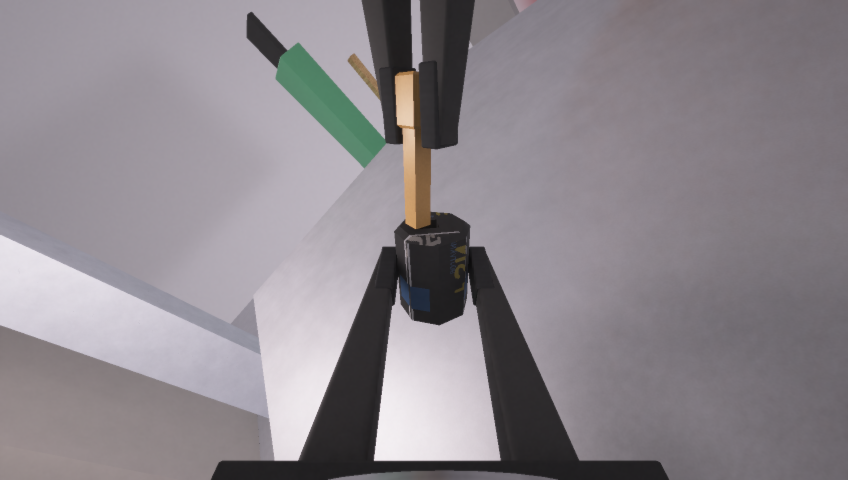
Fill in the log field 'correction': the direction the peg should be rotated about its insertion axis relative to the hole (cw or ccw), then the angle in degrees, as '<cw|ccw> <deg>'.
cw 32

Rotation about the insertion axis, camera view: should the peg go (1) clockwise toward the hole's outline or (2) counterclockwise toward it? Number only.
1

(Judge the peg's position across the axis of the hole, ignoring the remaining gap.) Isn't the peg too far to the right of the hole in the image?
No

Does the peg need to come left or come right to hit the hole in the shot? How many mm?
Right, 4 mm

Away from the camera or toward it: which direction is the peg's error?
Toward the camera.

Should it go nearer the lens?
No

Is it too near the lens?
Yes

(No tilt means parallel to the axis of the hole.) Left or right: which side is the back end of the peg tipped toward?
Right
